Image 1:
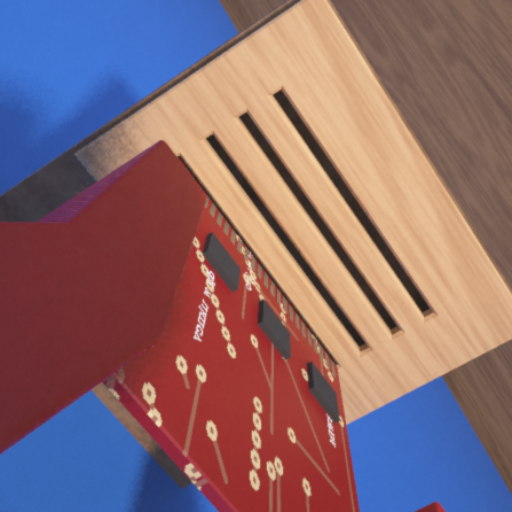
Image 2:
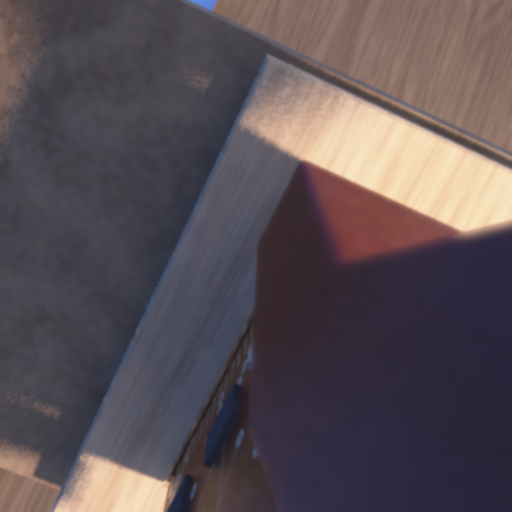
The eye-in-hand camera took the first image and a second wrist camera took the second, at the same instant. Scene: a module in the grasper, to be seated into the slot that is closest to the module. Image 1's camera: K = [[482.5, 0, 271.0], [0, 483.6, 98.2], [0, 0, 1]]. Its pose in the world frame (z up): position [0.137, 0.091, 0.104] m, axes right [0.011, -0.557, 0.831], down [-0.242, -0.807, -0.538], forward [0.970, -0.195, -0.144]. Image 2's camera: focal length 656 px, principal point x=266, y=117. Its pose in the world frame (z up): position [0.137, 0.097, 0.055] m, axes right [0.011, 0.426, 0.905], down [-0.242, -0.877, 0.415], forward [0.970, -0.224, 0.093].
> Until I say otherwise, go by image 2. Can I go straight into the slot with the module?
Yes. It's lined up and straight, so push it straight in.

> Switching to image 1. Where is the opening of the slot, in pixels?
x=258, y=270

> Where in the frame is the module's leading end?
x=259, y=270

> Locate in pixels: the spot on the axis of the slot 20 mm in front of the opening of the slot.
x=253, y=354

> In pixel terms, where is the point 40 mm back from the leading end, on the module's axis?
x=244, y=508

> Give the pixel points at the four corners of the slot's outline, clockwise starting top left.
x=170, y=163, x=180, y=157, x=337, y=365, x=328, y=370

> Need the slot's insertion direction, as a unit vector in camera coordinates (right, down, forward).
[0.01, -0.24, 0.97]

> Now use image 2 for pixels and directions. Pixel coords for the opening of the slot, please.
x=248, y=342

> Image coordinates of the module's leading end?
x=249, y=343

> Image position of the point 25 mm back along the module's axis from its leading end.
x=239, y=496

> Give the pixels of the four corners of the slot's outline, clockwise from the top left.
x=326, y=176, x=340, y=182, x=179, y=488, x=167, y=483

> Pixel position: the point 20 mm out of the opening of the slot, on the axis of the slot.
x=241, y=455

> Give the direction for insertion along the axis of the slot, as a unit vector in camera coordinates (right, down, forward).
[0.01, -0.24, 0.97]

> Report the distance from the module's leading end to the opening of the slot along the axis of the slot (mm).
0 mm

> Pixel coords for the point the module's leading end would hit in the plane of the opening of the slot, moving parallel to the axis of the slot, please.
x=249, y=342

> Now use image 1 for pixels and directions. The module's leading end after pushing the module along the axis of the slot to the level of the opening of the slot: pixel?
x=259, y=269
